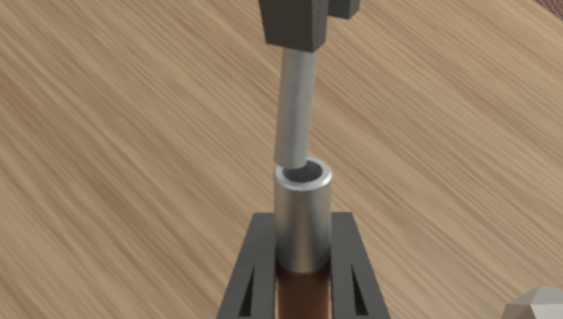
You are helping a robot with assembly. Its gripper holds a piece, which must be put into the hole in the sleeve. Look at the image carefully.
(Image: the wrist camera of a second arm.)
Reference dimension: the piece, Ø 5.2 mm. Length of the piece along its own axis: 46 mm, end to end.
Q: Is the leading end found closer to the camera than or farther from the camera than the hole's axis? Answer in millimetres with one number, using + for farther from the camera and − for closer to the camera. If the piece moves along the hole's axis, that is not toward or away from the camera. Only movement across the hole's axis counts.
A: -1.2
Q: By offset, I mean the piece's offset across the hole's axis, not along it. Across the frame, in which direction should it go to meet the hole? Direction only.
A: right
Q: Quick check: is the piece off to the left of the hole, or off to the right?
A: It's off to the left.
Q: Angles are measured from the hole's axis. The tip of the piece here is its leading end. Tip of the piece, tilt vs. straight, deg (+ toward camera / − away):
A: 11°
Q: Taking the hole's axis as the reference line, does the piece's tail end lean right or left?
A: Right
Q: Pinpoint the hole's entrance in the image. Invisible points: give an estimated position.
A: (302, 171)
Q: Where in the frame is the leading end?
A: (289, 163)
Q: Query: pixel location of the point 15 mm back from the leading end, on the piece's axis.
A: (298, 70)
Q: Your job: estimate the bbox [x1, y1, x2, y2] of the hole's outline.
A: [282, 159, 322, 182]
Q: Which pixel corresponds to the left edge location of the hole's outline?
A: (282, 171)
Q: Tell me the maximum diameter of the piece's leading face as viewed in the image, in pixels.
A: 33 px
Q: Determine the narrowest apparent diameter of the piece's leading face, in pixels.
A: 13 px
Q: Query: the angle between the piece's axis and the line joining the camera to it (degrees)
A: 67°
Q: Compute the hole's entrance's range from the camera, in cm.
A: 11.7 cm
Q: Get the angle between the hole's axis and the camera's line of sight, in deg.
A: 55°
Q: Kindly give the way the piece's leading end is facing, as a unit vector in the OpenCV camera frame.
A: [-0.10, 0.90, 0.42]
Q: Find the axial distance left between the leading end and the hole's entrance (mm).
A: 2.4 mm
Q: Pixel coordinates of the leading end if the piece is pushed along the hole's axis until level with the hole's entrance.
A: (290, 175)
